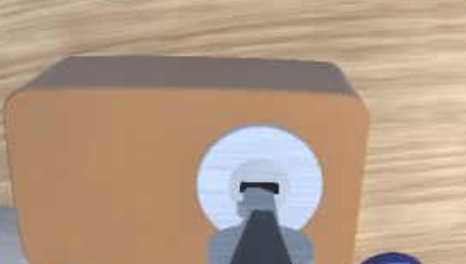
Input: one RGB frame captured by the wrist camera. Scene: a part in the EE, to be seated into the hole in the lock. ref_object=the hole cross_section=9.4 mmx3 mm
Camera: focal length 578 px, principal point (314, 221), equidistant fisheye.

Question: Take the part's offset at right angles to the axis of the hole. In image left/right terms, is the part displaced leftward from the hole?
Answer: Yes
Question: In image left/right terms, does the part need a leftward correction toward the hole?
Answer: No
